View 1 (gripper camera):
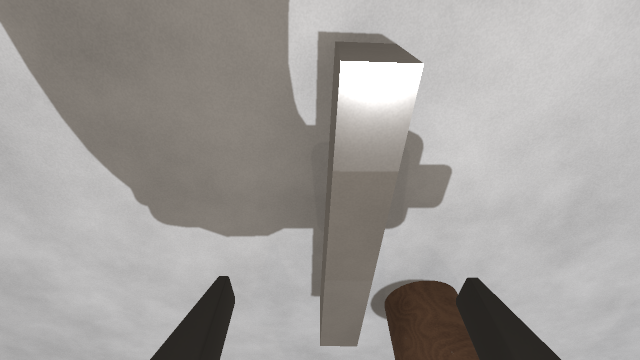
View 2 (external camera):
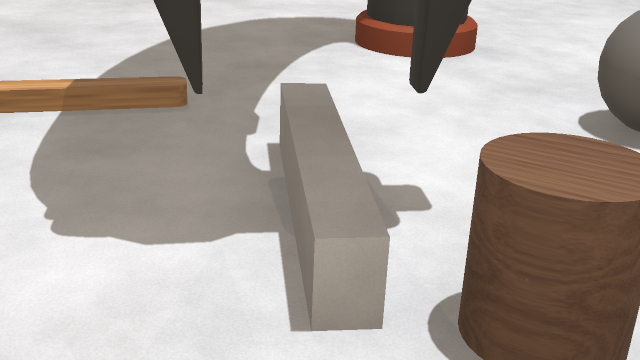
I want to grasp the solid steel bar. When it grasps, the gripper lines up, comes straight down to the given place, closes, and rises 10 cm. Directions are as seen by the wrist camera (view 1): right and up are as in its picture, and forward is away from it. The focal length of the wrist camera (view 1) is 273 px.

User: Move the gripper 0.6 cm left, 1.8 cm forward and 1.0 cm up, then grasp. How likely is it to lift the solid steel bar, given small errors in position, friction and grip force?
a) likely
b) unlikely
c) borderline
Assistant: c
